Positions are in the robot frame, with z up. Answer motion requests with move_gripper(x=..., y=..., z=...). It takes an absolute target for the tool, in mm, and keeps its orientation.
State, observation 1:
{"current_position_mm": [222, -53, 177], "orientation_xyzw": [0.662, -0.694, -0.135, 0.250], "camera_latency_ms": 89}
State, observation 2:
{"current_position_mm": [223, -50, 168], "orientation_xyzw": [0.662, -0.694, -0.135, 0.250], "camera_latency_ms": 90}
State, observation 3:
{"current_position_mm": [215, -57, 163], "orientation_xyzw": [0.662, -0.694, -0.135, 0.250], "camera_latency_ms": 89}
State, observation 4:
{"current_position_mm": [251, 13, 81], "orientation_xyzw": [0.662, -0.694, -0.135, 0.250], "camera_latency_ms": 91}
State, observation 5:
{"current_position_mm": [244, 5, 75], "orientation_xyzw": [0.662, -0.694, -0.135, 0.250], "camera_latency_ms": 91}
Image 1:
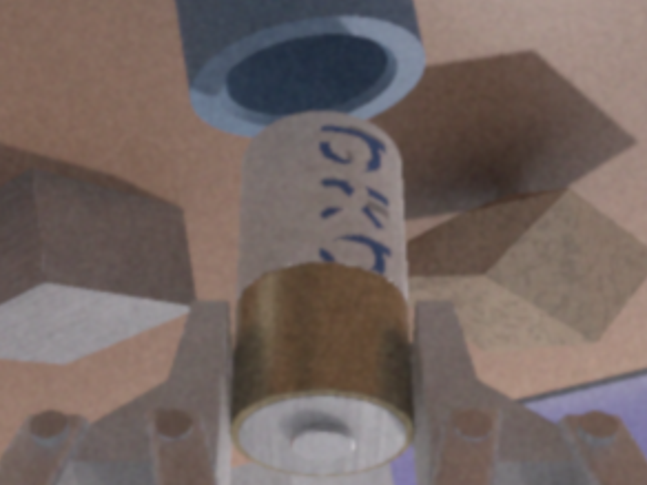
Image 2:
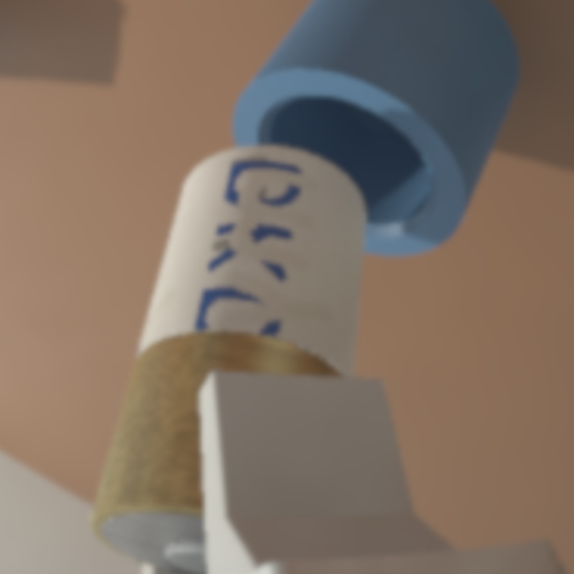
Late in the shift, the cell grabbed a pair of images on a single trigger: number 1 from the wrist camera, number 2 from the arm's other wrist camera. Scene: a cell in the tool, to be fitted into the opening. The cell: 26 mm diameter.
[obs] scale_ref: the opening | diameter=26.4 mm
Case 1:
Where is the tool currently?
[244, 5, 75]

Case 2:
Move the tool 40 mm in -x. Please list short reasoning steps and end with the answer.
Now at [244, 5, 75]
Move by [-40, 0, 0]
x: 244 - 40 = 204
y: 5 + 0 = 5
z: 75 + 0 = 75
Final answer: move_gripper(x=204, y=5, z=75)

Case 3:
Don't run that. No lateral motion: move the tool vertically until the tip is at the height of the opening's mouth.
move_gripper(x=244, y=5, z=63)
